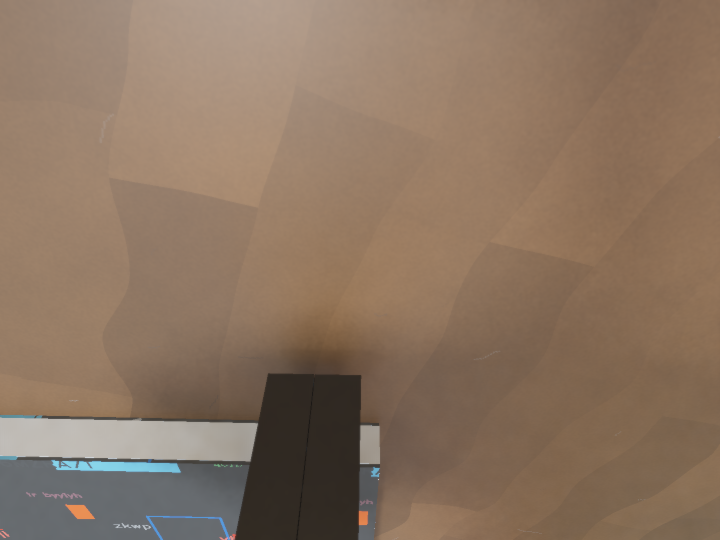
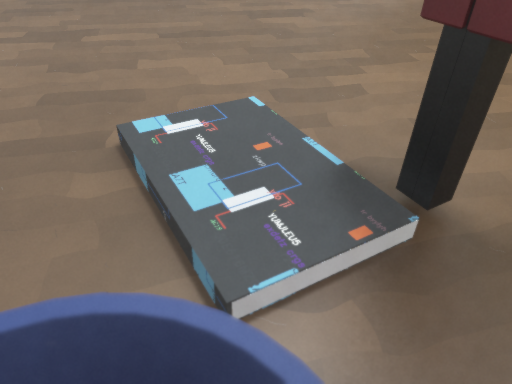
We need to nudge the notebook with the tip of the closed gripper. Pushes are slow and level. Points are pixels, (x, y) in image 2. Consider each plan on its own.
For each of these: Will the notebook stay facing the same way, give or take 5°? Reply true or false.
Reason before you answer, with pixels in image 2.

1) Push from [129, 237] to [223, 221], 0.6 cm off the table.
Center of mass: [244, 174]
Looking along the push, its line passes 3.4 cm right of the center of mass.
Pushing on the right turns it counterclockwise.
Answer: false

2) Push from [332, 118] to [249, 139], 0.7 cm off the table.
Center of mass: [244, 174]
Looking along the push, its line passes 3.2 cm right of the center of mass.
Pushing on the right turns it counterclockwise.
Answer: false
